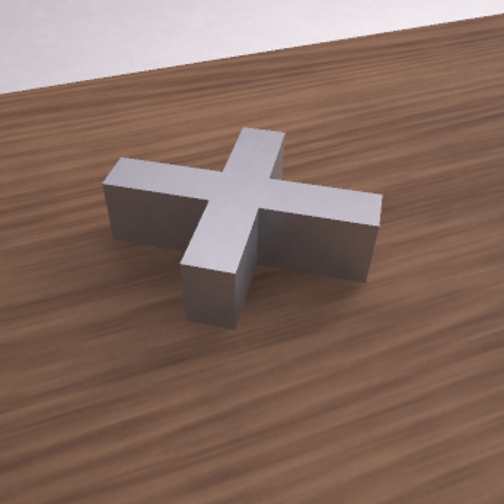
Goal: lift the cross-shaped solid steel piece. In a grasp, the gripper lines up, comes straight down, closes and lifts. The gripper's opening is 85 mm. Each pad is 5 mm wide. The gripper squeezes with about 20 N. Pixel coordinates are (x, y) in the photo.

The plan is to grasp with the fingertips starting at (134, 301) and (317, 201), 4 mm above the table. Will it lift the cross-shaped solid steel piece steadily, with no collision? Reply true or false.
true
